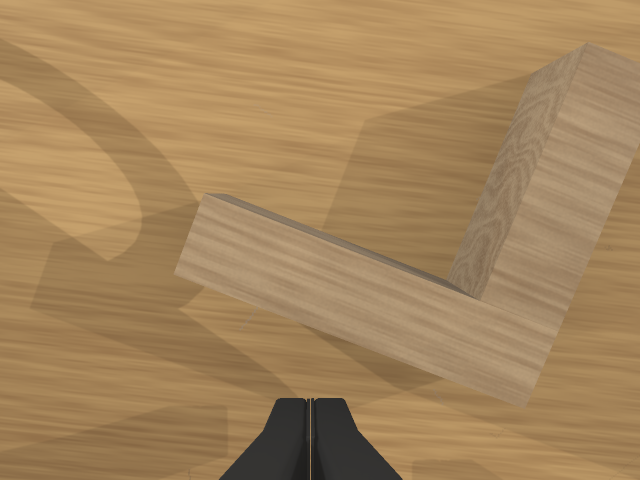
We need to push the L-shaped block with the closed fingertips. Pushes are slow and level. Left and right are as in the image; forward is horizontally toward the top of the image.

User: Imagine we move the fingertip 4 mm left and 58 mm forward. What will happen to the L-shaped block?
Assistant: It slides, and turns clockwise by about 30° (seen from above).

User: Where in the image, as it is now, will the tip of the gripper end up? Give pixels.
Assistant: (296, 218)
